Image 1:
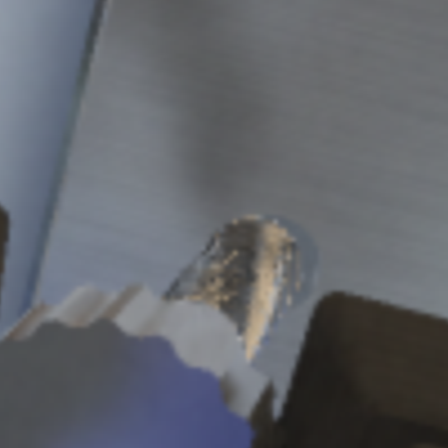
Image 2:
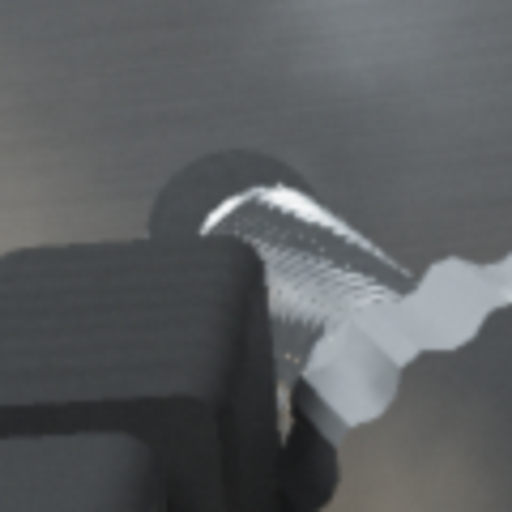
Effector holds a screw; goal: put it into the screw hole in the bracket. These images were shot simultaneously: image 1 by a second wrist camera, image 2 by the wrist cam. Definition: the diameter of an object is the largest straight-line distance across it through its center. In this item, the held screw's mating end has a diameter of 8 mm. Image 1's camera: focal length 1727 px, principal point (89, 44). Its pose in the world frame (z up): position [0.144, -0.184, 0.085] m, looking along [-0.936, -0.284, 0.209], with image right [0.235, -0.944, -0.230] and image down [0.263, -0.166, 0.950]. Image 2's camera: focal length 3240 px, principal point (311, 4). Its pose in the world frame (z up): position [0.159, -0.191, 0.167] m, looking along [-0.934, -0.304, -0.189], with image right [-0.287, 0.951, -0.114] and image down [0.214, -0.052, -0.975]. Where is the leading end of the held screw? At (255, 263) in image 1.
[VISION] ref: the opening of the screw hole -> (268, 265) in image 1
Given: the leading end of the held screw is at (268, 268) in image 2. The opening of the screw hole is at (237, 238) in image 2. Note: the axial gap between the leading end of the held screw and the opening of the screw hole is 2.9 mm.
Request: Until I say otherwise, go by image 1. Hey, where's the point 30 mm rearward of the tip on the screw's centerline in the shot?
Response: (163, 392)

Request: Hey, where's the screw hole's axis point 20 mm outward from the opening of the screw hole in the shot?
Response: (274, 356)

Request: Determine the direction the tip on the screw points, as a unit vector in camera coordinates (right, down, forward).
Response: [0.29, -0.15, 0.95]

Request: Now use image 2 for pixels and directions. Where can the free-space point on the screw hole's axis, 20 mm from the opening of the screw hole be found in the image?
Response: (242, 364)

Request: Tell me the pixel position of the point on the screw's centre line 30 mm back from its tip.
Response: (453, 447)

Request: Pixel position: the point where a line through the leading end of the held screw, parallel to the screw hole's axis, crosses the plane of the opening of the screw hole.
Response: (267, 251)

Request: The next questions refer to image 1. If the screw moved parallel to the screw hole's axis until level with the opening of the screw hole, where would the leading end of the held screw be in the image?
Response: (254, 251)

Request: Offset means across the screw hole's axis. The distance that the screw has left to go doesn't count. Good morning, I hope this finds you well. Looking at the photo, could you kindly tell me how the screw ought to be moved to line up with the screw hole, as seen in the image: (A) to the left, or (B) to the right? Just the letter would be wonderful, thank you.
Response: B

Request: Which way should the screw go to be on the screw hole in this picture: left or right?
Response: right

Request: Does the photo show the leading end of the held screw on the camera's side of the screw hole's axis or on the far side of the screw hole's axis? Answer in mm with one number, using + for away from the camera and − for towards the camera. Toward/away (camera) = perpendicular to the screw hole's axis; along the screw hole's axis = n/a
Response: -1

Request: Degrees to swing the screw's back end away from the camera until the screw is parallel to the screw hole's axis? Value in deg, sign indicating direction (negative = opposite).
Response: 3

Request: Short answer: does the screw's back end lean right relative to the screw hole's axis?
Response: no

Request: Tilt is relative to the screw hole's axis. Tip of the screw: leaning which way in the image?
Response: Right
